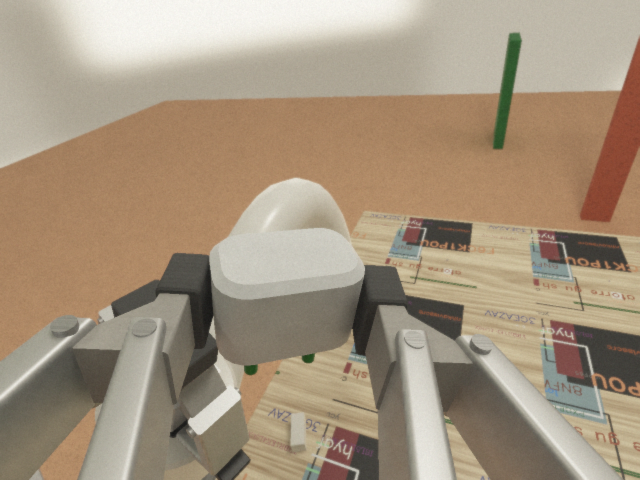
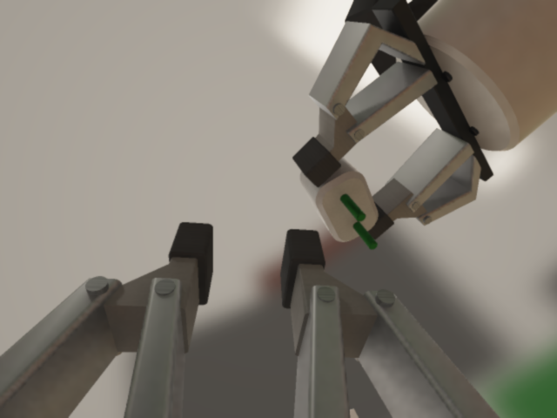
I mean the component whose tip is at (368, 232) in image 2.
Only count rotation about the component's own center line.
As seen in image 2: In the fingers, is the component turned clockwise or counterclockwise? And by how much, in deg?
Clockwise, 16 degrees
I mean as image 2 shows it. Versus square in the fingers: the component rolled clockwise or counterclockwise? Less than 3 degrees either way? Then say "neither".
Clockwise
